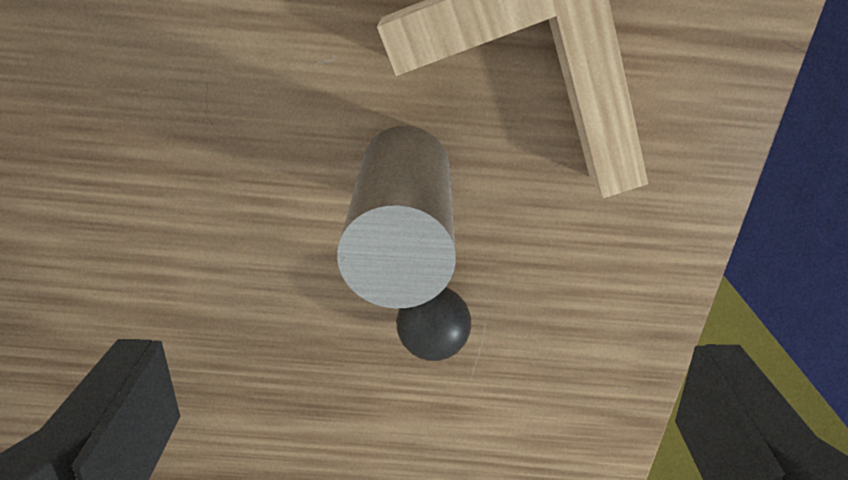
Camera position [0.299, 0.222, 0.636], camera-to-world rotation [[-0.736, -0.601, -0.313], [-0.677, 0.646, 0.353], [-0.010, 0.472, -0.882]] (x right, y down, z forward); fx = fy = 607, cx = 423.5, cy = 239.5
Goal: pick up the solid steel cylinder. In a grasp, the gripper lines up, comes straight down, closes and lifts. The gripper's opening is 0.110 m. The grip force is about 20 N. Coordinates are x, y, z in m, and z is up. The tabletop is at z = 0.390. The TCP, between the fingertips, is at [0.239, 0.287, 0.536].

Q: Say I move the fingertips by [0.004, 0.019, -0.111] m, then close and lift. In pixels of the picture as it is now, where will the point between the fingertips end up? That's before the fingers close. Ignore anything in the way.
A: [388, 208]

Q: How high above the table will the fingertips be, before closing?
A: 0.034 m

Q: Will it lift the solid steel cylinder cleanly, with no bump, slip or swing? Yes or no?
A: Yes
